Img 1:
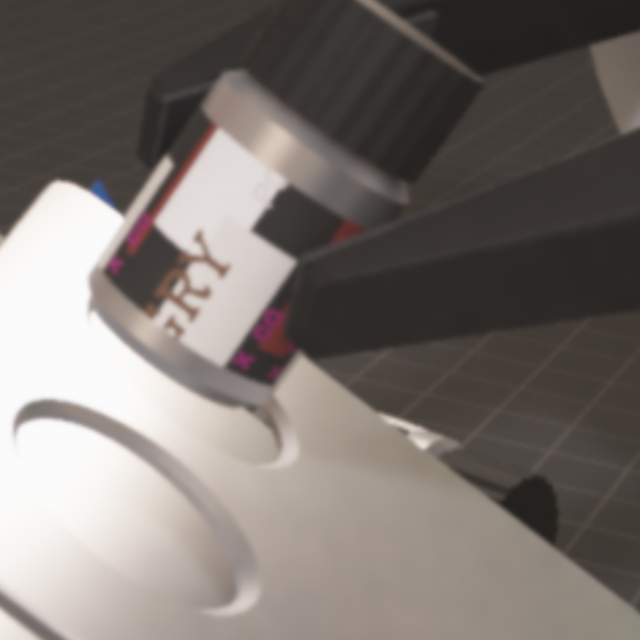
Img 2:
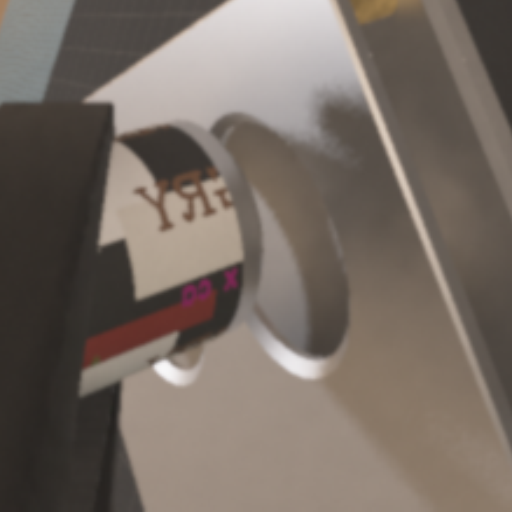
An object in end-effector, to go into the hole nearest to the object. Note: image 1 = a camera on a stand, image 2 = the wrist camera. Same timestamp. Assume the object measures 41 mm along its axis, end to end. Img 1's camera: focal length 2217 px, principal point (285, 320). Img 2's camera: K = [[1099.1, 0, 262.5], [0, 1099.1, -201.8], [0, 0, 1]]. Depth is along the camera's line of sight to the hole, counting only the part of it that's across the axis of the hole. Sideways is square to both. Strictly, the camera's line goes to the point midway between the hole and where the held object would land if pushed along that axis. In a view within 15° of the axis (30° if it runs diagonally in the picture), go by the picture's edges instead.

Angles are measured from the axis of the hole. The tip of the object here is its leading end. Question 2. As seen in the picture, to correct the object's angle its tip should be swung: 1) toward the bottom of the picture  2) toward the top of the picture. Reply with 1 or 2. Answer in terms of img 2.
2
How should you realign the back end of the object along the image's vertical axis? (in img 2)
Tilt it down
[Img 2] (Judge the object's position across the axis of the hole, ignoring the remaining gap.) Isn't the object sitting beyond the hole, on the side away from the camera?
Yes
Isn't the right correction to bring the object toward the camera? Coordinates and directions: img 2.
Yes
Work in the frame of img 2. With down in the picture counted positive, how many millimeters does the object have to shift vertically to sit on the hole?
4.4 mm
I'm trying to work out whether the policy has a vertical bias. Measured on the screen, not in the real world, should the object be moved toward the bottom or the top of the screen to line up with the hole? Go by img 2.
Bottom
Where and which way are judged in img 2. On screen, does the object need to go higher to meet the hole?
No
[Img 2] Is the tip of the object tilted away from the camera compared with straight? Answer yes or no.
yes
